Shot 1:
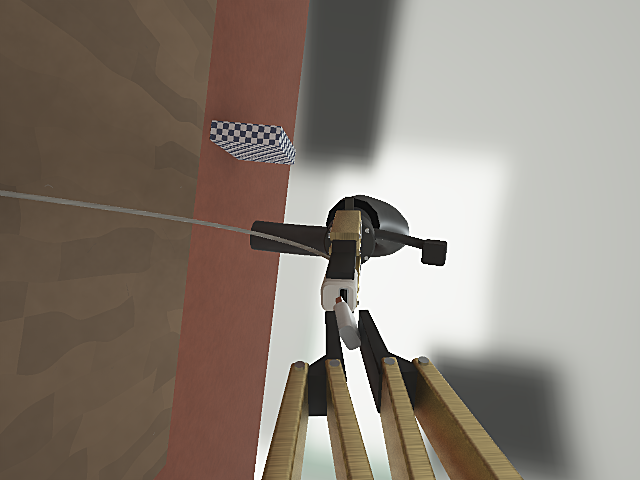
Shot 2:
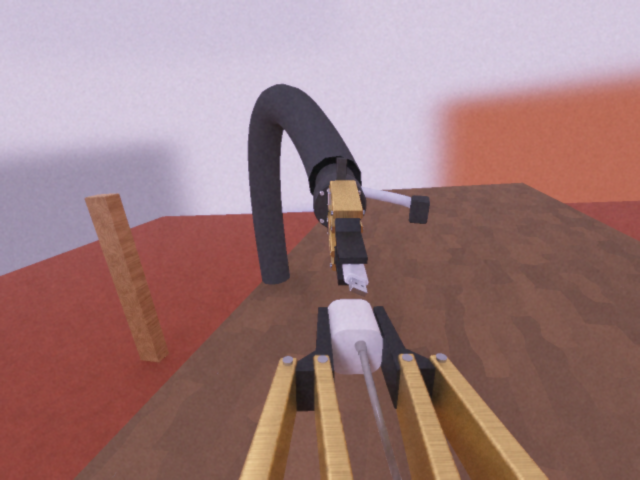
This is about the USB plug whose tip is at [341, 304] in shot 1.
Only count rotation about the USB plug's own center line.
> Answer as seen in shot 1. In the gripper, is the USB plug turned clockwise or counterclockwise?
Counterclockwise
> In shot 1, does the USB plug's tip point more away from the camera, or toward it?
Away
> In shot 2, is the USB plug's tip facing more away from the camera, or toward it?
Toward
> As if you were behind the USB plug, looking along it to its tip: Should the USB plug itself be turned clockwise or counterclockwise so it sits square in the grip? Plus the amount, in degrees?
Clockwise, 28°
